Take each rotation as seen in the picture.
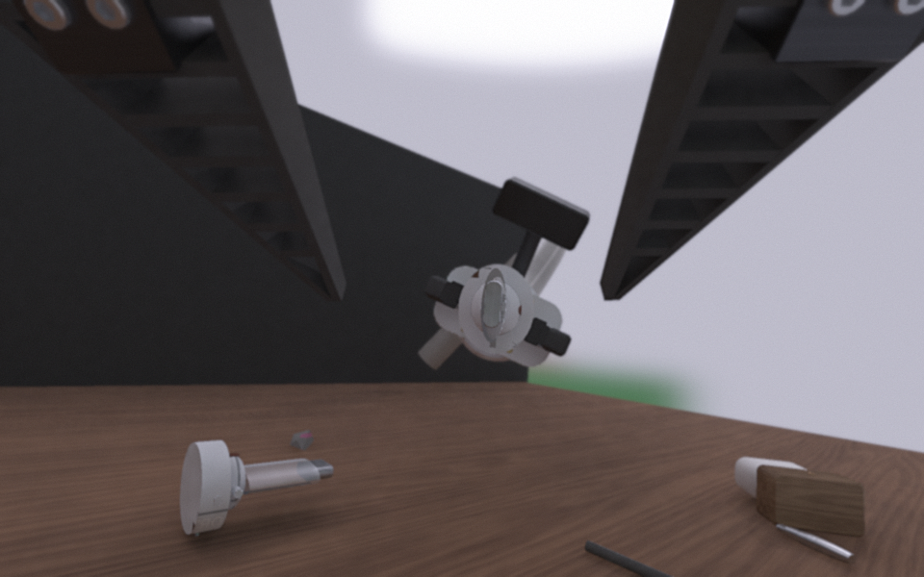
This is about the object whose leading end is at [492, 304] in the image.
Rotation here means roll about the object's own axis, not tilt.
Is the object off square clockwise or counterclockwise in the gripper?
Counterclockwise
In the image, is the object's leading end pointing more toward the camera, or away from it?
Toward
